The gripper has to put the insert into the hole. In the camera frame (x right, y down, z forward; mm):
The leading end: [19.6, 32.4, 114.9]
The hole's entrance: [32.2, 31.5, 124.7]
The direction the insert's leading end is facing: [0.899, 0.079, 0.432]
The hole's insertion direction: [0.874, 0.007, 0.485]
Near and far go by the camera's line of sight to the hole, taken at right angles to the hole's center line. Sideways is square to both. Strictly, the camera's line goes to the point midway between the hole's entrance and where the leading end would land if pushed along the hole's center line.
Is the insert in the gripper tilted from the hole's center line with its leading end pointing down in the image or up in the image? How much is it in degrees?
5° down
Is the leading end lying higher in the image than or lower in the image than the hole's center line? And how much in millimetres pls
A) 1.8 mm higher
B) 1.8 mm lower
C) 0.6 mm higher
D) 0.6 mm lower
B
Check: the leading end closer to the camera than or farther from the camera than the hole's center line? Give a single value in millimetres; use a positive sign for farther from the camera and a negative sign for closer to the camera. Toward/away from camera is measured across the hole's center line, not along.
-2.0
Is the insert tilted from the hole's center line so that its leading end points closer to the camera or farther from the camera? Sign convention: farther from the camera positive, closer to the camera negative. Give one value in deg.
-2
